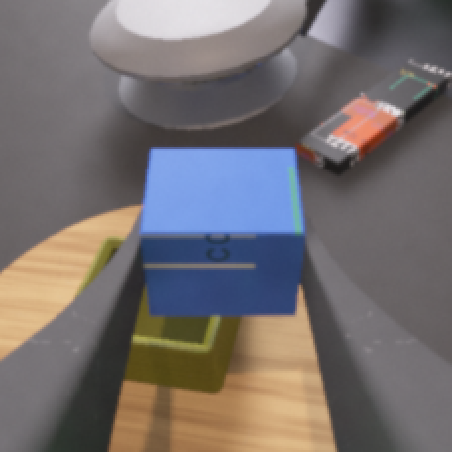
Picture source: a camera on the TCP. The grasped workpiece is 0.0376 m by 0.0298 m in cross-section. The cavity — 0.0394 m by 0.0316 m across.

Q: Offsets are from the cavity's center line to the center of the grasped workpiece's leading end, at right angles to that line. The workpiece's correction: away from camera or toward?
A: Away from the camera.
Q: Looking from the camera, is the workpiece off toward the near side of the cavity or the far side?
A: Near side
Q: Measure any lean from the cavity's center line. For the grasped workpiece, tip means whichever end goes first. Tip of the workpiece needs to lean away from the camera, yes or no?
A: No
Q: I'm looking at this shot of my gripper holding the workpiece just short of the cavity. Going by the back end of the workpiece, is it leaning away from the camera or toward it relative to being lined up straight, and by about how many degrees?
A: Toward the camera, 3.5°
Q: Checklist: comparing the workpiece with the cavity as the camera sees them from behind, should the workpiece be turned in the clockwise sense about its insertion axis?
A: Yes
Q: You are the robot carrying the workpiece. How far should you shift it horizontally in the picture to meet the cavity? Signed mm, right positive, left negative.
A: -21 mm
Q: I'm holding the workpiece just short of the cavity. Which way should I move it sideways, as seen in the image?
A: Left.
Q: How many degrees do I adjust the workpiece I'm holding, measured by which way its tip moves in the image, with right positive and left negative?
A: 6.9°
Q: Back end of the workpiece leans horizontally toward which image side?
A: Right
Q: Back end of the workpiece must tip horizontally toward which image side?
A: Left
